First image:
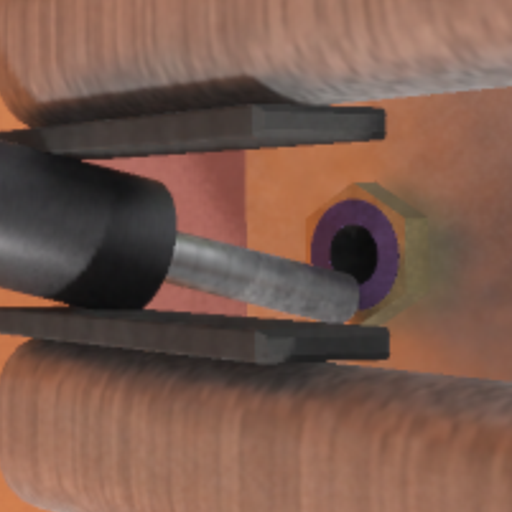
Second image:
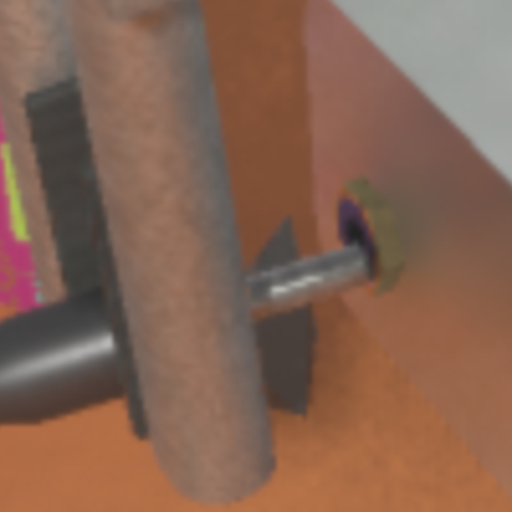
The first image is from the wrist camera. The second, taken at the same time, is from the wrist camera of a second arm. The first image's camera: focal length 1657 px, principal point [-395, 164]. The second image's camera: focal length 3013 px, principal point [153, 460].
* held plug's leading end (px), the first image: [348, 301]
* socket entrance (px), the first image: [353, 254]
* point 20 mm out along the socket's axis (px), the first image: [139, 255]
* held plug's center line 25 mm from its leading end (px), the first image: [50, 226]
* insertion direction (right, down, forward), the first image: [0.93, 0.02, 0.37]
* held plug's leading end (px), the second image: [368, 261]
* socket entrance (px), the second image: [357, 240]
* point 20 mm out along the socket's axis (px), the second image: [161, 302]
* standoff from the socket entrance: 0.5 mm
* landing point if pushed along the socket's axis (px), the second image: [373, 259]
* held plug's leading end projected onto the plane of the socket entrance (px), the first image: [353, 300]
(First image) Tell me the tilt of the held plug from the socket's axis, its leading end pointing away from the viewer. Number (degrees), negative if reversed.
-9
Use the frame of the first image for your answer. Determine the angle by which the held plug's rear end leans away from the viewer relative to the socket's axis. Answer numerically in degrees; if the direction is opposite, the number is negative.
9
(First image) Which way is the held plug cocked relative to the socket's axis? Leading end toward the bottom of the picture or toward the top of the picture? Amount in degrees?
down, 13°
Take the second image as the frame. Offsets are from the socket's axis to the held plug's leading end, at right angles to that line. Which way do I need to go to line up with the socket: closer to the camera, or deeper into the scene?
Deeper into the scene.
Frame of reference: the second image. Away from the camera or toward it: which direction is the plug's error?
Toward the camera.
